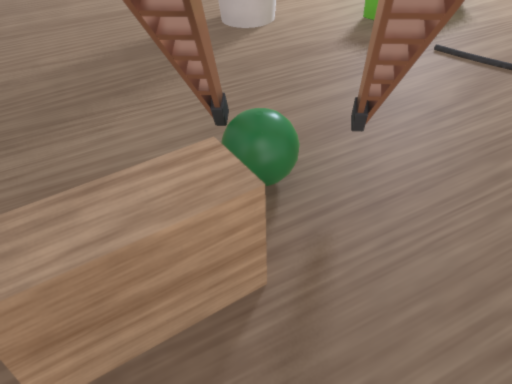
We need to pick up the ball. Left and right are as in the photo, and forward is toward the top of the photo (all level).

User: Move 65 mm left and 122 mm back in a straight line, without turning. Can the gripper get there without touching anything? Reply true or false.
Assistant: false
